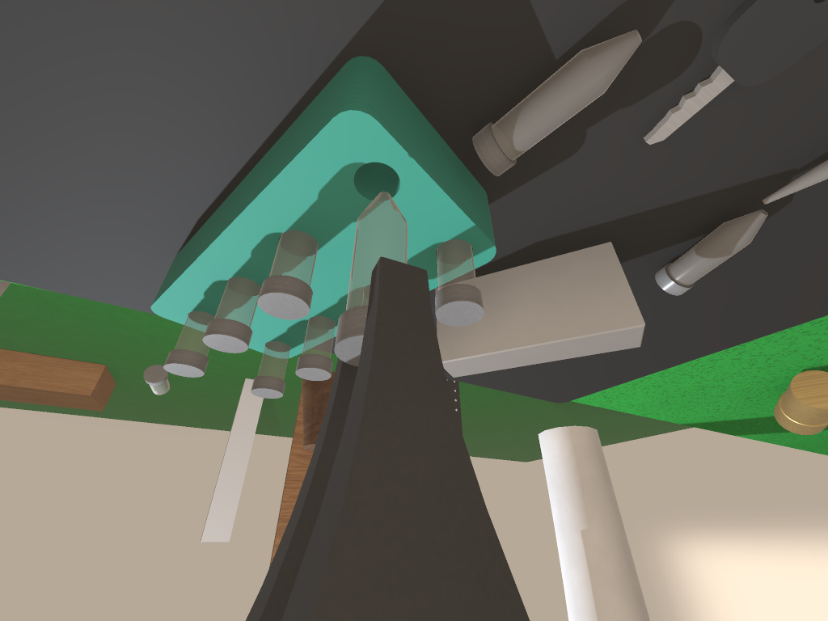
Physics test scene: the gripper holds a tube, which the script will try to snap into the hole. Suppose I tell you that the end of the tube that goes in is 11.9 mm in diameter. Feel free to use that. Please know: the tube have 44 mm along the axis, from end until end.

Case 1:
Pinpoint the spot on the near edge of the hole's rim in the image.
(378, 162)
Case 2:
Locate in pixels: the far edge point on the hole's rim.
(375, 201)
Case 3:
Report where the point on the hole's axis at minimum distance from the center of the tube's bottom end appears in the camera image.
(375, 202)
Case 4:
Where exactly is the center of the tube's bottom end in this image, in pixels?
(384, 196)
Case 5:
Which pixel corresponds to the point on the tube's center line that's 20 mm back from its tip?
(380, 256)
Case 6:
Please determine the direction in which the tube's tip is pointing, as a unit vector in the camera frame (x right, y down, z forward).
[0.00, -0.84, 0.54]
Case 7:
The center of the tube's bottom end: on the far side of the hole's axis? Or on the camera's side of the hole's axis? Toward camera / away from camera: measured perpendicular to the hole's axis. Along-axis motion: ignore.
camera's side
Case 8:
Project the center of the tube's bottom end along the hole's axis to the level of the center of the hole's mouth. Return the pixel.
(385, 177)
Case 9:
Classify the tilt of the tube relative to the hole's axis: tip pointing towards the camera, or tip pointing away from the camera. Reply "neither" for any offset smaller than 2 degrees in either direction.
neither
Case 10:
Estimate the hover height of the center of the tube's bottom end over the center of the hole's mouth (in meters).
0.008 m
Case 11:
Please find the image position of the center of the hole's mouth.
(377, 182)
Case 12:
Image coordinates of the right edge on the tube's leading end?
(390, 197)
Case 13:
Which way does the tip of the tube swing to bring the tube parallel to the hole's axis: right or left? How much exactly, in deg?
0 degrees
